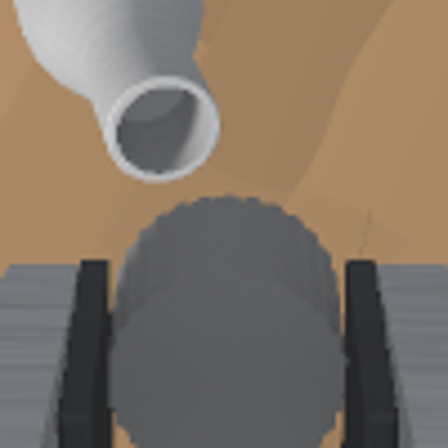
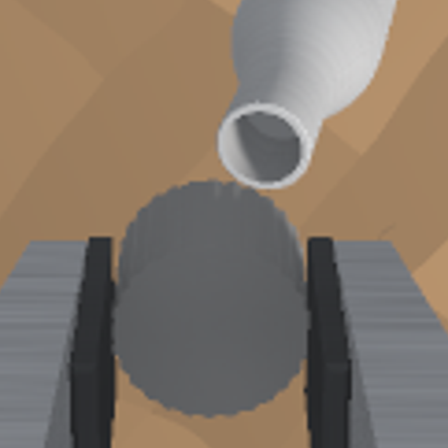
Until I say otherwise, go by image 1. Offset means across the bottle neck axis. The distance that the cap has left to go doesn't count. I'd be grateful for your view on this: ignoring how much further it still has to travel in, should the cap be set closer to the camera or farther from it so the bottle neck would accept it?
closer
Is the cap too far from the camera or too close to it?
Too far from the camera, by 1 mm.
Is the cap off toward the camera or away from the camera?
away from the camera
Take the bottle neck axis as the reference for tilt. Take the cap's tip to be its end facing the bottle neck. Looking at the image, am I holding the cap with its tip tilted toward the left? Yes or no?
No
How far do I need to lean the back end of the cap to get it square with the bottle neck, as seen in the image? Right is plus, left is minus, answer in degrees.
12°
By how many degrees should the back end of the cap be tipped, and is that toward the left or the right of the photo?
12°, toward the right.
